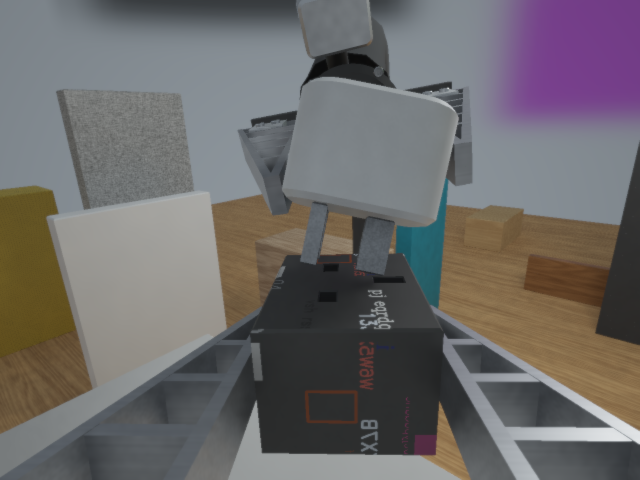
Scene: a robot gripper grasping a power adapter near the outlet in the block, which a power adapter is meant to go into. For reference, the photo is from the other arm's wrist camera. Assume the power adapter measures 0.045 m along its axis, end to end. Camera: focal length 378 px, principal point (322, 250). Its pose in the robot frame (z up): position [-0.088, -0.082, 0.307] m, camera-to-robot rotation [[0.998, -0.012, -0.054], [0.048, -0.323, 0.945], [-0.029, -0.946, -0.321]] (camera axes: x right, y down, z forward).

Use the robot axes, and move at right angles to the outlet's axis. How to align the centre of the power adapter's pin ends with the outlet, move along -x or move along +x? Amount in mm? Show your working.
Move right ≈ 5.4 mm, along [1.00, -0.02, 0.01]
Move to the far side ≈ 0.1 mm, along [0.02, 1.00, -0.03]
x: 5.4 × 1.0 + 0.1 × 0.02 = 5.4 mm
=> +x, 5.4 mm
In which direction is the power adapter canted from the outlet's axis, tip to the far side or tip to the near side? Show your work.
If it were straight, the power adapter would be seen about 70° from end-on
It's seen about 85° from end-on
Its back end leans 85 - 70 = 15° to the far side, so its tip points to the near side
=> Near side
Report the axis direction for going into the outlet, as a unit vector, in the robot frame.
[0.01, -0.03, -1.00]
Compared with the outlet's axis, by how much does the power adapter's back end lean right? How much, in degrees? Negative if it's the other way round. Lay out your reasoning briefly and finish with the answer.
Tip at (343, 267)
30 mm back along its center line: (365, 163)
If it were straight, that would be at (341, 160)
The difference has a component of 23.9 px right
At about 3.68 px/mm, that's 23.9 / 3.68 = 6.5 mm
Its back end leans asin(6.5 / 30) = 13° that way, so its tip points left
=> 13
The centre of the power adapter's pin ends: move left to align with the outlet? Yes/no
No
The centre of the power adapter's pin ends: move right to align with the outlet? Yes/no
Yes
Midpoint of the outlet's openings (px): (362, 279)
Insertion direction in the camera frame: [0.03, 0.96, 0.29]
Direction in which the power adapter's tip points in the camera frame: [-0.20, 0.98, 0.05]
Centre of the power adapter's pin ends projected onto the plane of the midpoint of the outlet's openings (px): (343, 280)
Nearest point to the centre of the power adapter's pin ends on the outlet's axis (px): (362, 267)
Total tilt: 19°
